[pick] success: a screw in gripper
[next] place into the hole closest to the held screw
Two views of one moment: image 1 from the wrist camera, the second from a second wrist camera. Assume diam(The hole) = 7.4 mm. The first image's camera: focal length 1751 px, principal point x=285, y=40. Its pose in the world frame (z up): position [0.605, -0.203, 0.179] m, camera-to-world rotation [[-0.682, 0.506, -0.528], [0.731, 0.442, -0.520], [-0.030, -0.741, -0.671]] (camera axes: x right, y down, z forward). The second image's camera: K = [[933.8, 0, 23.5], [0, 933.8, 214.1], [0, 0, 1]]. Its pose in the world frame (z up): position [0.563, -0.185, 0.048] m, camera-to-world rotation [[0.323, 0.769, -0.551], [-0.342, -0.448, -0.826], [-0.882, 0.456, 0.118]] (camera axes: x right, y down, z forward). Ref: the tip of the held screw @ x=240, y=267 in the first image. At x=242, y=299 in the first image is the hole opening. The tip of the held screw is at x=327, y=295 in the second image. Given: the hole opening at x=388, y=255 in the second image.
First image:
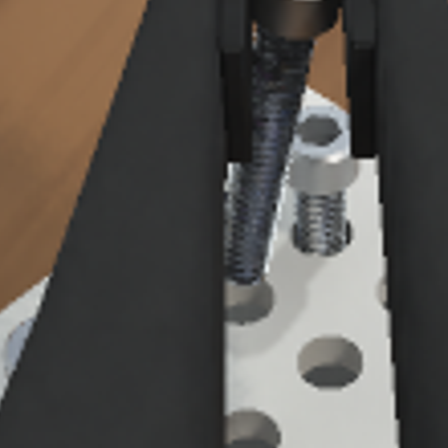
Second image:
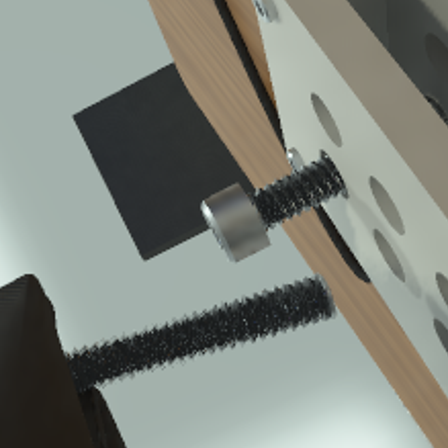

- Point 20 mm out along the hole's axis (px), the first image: x=234, y=178
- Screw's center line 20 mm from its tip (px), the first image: x=265, y=139
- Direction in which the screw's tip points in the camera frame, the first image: [-0.14, 0.73, 0.66]
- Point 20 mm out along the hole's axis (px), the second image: x=240, y=327
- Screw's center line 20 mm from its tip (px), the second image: x=168, y=343
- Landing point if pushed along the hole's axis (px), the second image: x=398, y=261
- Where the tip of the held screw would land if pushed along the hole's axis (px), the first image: x=244, y=320
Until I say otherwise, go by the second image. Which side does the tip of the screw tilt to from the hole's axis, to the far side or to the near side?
Far side
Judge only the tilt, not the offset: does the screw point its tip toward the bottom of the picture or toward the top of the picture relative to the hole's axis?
Down
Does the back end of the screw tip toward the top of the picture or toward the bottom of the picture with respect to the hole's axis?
Up
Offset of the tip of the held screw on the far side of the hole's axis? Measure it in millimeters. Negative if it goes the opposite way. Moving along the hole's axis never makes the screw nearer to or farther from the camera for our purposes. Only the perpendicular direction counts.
-3
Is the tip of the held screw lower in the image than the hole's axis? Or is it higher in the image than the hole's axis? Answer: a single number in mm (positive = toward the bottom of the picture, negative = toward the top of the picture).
1
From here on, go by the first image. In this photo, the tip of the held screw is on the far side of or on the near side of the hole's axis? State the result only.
Near side
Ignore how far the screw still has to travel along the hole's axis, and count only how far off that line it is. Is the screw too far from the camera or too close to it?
Too close to the camera, by 3 mm.
